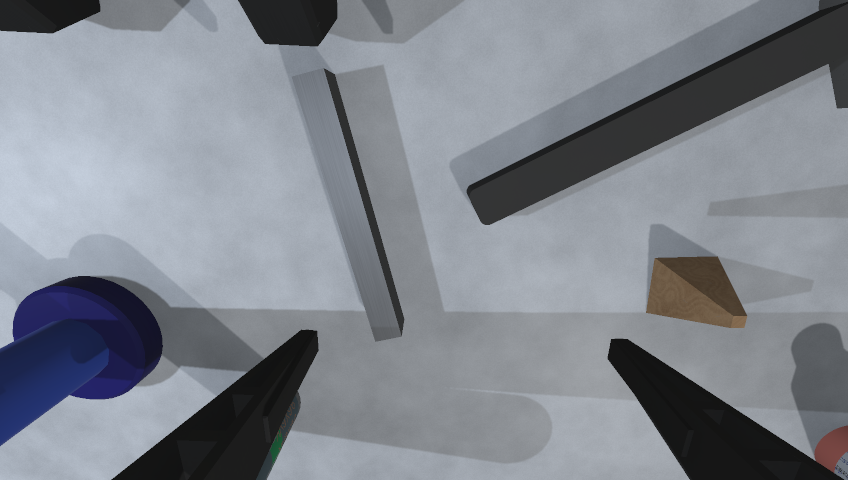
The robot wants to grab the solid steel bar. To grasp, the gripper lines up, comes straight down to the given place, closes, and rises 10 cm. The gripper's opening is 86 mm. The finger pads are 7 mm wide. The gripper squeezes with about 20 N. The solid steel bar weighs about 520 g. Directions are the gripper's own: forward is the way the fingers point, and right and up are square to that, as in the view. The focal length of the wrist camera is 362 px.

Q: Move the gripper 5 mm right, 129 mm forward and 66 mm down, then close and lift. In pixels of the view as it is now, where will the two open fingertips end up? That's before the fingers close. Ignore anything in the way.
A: (388, 319) and (513, 322)

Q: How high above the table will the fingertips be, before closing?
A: 6 mm

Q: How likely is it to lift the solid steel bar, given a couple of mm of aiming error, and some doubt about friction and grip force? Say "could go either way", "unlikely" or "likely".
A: unlikely
